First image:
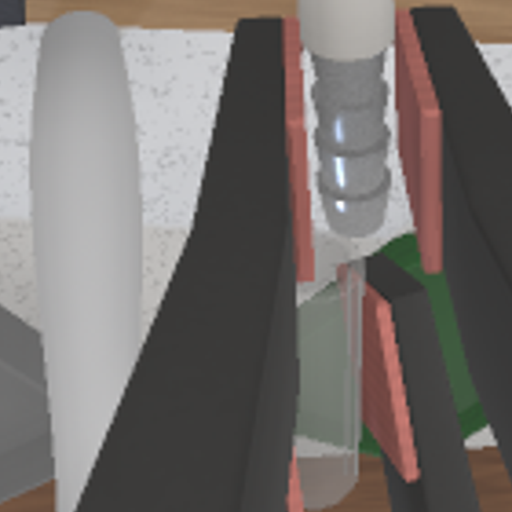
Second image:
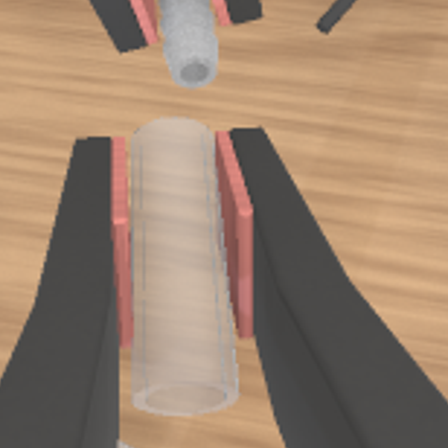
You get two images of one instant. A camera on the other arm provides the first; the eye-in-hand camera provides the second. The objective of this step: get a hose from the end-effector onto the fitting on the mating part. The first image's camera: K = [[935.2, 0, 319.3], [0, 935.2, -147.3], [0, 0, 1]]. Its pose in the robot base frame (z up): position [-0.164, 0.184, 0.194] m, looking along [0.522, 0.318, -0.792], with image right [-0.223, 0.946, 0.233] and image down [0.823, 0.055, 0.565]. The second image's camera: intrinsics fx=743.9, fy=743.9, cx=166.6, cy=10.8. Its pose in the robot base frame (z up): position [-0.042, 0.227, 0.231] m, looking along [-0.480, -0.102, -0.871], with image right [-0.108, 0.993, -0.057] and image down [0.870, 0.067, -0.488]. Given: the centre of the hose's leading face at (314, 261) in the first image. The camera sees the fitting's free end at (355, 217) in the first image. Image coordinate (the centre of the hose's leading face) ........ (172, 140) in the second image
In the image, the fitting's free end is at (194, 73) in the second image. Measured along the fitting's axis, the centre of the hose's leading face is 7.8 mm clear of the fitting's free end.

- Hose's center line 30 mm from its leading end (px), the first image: (314, 457)
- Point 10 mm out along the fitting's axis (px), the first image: (359, 295)
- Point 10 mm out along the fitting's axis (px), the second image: (202, 131)
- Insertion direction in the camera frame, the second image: [-0.07, -0.67, 0.74]
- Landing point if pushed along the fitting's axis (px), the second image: (167, 95)
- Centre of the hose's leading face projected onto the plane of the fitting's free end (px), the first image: (310, 201)
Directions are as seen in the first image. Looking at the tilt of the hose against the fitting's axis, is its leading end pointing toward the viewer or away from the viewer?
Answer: Toward
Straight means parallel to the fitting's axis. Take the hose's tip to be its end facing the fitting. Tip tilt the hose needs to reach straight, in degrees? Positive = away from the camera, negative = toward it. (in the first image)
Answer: +3°
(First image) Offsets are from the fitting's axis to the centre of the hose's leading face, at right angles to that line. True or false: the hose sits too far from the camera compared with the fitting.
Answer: True
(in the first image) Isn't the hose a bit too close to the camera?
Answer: No
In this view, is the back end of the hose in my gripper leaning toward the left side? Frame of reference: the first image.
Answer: Yes
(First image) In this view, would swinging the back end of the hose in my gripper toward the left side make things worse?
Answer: Yes
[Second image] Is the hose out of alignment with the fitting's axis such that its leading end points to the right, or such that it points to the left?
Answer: Right
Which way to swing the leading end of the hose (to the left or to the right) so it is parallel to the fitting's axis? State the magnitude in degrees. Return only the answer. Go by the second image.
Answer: Left, 2 degrees
